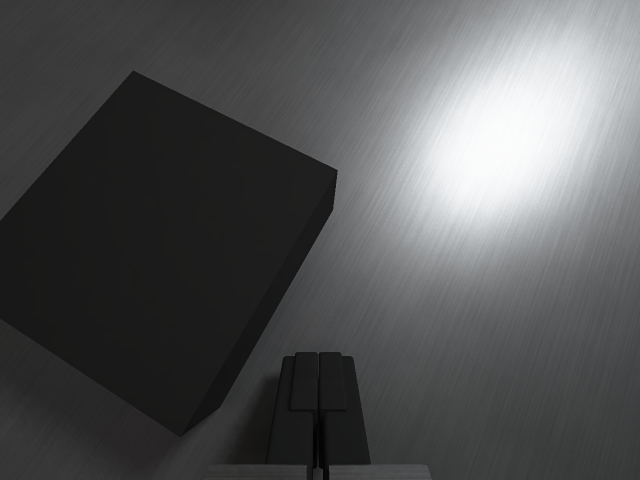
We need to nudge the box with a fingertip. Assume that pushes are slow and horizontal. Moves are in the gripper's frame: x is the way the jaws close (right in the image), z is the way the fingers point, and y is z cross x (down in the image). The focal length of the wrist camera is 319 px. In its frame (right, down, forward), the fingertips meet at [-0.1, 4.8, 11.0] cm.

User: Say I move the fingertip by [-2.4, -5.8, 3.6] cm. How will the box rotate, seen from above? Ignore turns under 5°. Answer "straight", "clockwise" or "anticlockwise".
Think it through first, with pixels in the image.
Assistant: The push goes from [318, 378] to [260, 195].
In the image, it goes mostly up.
The center of mass is at [176, 239]. Projected to the push's height, it's at [189, 247].
The push's line passes right of the center of mass.
Pushing up, right of the center of mass, turns it counterclockwise.
Answer: anticlockwise
